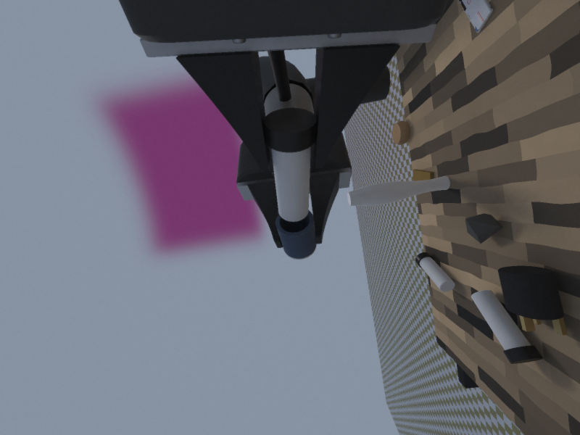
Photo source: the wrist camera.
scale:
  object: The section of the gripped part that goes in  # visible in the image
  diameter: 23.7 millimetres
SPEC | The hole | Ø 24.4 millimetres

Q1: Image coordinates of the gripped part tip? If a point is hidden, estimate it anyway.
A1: x=293, y=210

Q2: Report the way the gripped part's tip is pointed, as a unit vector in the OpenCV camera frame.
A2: [0.04, 0.65, 0.76]

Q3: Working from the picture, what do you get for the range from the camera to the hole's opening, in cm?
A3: 17.6 cm

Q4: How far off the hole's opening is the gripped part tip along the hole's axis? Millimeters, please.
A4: 5.5 mm

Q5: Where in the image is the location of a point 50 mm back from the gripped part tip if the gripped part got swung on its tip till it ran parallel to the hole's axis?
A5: x=282, y=157

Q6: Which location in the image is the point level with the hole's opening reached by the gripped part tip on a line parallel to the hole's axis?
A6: x=294, y=215

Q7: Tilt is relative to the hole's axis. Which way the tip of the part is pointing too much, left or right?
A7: It points too much to the left.

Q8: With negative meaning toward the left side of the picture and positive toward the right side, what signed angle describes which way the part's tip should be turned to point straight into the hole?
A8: +6°

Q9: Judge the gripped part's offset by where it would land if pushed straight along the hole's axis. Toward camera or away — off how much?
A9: 5.0 mm away from the camera.
